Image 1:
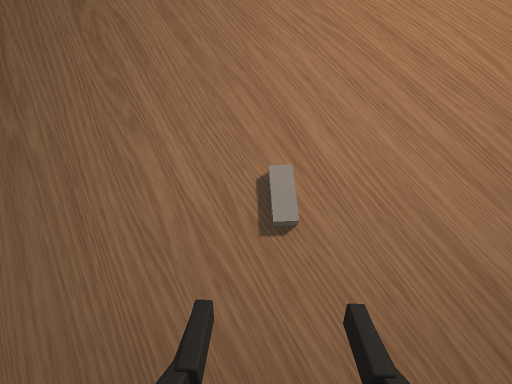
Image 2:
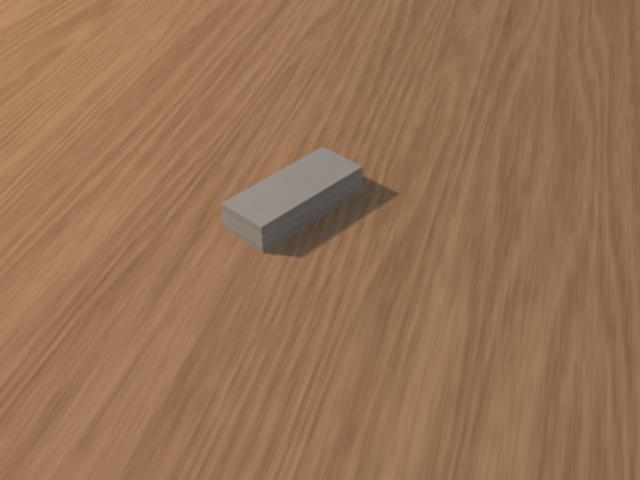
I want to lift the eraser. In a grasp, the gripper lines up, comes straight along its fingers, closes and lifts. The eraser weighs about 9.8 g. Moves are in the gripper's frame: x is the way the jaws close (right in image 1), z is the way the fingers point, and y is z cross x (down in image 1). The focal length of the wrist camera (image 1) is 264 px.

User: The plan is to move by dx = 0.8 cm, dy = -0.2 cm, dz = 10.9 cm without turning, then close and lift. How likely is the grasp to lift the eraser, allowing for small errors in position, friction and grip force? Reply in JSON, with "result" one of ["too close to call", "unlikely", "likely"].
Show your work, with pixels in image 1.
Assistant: Open fingertips: [244, 200] and [317, 201]
Their height above the table: 1.0 cm
Way in: clear.
The fingers overlap it by 0.9 cm from their tips.
Width at the pads: 2.0 cm
Once gripped, the pads press on it head-on.
Weight: about 9.8 g
Center of mass: [282, 194]
The pads can hold that.
Answer: {"result": "likely"}
